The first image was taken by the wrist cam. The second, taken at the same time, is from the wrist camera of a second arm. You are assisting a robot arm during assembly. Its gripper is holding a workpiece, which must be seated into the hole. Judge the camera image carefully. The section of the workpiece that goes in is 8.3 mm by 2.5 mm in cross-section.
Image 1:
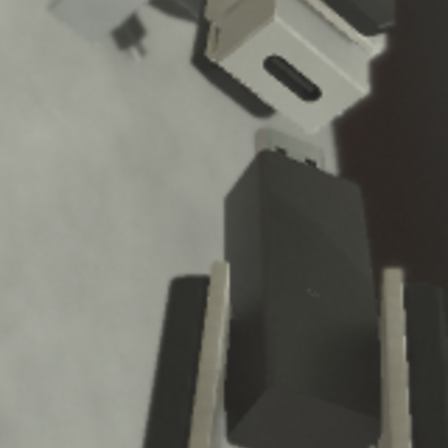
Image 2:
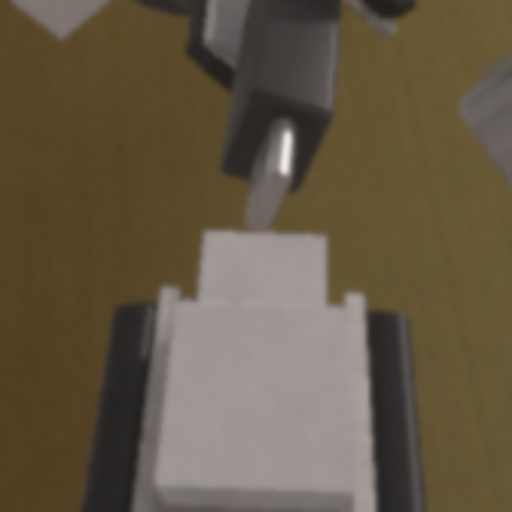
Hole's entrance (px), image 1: (292, 78)
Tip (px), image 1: (288, 143)
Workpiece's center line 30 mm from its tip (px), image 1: (305, 390)
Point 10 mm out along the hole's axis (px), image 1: (288, 139)
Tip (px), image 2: (267, 203)
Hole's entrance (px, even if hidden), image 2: (262, 298)
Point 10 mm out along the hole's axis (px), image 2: (266, 209)
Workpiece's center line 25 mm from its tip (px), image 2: (289, 23)
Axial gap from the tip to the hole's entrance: 1.07 cm
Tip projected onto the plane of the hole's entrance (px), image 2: (263, 298)
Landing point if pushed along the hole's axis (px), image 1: (292, 78)
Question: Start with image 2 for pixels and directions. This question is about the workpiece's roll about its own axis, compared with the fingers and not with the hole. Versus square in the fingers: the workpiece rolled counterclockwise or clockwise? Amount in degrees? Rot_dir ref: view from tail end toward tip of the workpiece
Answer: Clockwise, 28.7°
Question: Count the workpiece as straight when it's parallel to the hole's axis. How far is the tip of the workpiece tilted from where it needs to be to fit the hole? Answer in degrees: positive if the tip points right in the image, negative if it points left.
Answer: -3.6°
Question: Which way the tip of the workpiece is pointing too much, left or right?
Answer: It points too much to the left.
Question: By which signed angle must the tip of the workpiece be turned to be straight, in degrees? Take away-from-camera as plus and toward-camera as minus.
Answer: -3.7°
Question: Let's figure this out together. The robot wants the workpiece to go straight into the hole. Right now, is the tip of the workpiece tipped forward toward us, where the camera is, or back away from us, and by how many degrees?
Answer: Back away from us, 3.7 degrees.
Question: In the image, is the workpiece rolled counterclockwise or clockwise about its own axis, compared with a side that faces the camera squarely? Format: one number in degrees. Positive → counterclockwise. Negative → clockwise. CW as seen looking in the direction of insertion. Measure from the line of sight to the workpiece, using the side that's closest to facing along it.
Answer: 11.9
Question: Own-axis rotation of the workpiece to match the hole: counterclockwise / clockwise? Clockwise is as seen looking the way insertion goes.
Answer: Clockwise
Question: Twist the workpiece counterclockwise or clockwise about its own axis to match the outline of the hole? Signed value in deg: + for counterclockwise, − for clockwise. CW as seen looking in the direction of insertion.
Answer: -15.4
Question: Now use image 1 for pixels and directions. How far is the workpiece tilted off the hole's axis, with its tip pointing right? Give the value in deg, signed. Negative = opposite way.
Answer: -5.2
